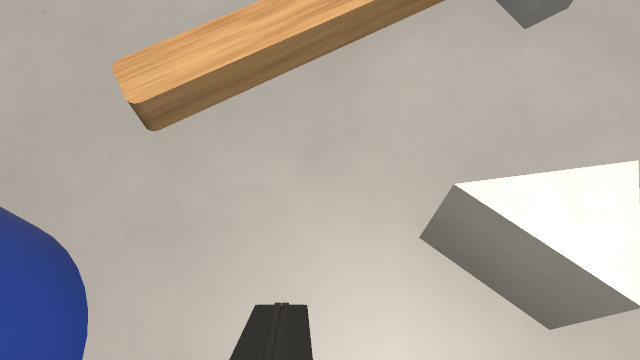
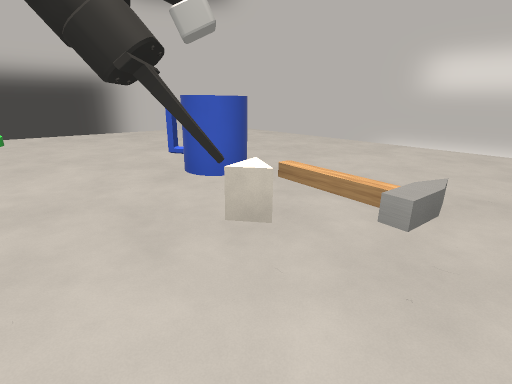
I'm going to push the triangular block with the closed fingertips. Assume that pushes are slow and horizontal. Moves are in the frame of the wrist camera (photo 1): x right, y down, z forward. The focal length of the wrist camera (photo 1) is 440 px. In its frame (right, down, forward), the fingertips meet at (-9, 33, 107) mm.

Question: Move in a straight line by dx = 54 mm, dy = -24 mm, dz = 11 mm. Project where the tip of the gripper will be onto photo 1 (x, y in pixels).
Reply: (486, 214)

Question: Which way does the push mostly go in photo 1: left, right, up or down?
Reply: right

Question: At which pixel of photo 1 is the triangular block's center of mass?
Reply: (536, 240)

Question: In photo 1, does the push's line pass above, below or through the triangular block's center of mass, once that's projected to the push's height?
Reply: Above it

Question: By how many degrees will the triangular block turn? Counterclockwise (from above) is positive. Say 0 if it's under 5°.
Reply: -20

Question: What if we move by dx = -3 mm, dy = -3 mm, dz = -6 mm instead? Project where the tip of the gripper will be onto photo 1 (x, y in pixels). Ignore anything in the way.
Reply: (266, 312)

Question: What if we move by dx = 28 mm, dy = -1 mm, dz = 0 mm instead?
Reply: (399, 311)

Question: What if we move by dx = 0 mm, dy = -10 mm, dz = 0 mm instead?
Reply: (282, 274)
